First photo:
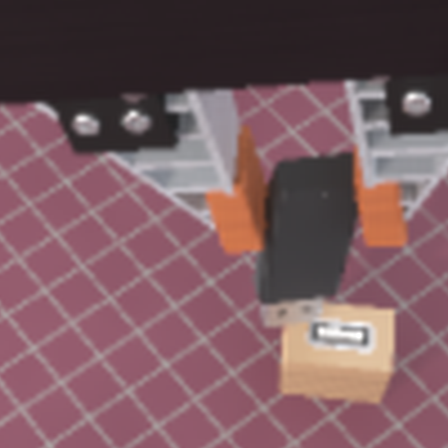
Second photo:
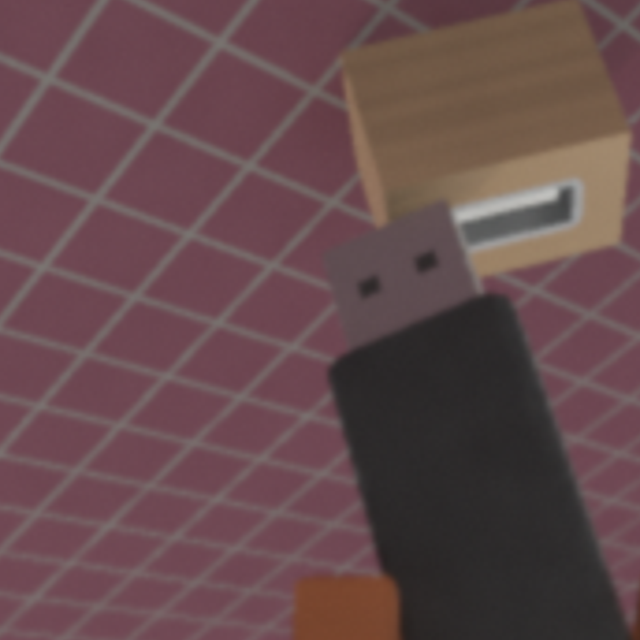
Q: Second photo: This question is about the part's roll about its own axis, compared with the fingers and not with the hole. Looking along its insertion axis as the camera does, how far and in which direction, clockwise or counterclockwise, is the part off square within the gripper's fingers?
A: It's 15° counterclockwise off square in the fingers.
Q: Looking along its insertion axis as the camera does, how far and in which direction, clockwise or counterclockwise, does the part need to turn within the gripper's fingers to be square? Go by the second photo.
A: It needs to turn 15° clockwise in the fingers.
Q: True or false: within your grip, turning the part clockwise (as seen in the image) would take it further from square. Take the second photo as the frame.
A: False
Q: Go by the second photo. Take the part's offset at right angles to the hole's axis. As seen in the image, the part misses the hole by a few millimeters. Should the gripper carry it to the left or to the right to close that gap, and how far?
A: To the right, 11 mm
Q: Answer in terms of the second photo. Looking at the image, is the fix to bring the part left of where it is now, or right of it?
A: The fix is to bring it right.
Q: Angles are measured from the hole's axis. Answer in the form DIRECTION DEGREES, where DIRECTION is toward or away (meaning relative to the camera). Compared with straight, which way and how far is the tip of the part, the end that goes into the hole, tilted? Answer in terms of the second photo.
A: away 2
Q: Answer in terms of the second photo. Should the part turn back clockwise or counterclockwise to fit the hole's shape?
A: clockwise
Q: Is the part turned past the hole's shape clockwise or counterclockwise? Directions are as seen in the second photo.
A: counterclockwise
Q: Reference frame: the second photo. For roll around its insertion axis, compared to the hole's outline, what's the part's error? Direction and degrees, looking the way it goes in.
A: Counterclockwise 15°
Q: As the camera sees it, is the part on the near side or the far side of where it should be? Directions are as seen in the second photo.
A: the near side
